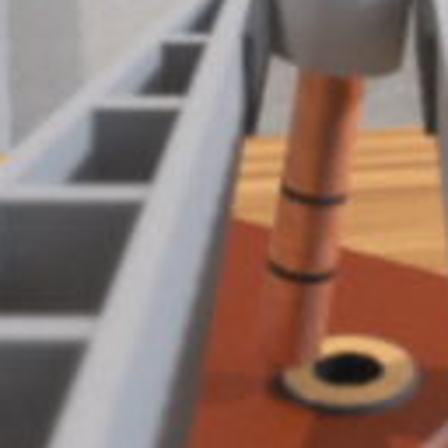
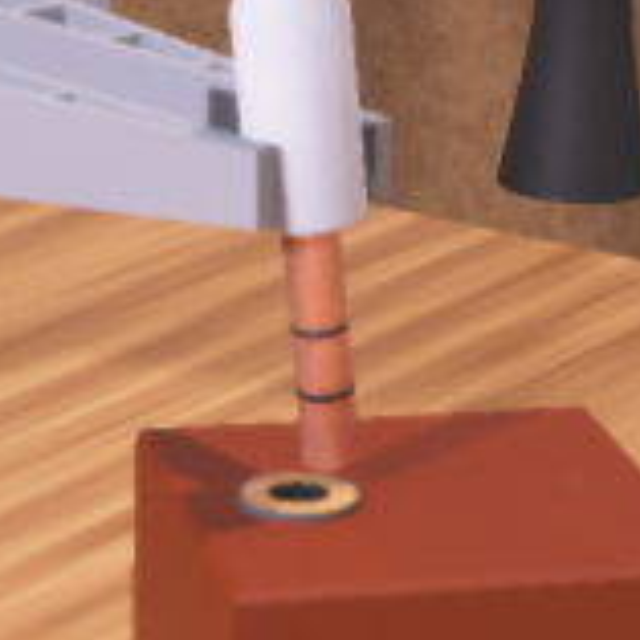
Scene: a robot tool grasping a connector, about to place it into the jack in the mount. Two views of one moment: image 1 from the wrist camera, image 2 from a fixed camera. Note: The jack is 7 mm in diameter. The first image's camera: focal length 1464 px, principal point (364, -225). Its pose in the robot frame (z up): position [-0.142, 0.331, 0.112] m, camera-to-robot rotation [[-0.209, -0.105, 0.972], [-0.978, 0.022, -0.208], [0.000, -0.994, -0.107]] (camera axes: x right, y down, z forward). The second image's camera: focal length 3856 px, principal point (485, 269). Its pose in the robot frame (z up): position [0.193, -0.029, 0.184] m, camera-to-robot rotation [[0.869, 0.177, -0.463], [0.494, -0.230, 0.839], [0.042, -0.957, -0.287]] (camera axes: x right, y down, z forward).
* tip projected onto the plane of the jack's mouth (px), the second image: (331, 479)
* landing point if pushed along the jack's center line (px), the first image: (286, 373)
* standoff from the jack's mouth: 1.6 mm
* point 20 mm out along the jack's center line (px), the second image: (304, 316)
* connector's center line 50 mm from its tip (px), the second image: (292, 33)
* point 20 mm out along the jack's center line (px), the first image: (348, 167)
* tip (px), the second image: (332, 465)
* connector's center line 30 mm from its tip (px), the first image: (335, 54)
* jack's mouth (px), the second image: (299, 492)

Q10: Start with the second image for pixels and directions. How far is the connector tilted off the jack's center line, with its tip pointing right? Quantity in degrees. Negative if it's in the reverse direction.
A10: 6

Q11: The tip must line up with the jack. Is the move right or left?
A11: left

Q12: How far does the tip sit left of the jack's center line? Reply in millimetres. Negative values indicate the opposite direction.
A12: -3.5
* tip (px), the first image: (286, 357)
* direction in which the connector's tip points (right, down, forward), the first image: [-0.16, 0.98, 0.11]

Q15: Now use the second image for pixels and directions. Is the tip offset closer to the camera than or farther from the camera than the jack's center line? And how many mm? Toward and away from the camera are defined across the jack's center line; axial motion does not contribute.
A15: farther, 4.7 mm

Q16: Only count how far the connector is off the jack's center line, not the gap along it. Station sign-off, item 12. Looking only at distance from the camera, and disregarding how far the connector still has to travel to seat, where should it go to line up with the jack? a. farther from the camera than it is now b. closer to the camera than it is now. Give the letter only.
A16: b

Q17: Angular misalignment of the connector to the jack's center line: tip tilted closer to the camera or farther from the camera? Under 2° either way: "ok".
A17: farther

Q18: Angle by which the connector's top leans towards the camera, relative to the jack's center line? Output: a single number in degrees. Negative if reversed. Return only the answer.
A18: 6
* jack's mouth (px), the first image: (348, 369)

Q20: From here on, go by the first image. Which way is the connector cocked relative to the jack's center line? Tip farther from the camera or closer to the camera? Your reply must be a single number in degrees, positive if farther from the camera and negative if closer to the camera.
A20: 1

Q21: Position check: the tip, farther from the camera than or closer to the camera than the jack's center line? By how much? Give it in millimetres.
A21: closer, 0.5 mm
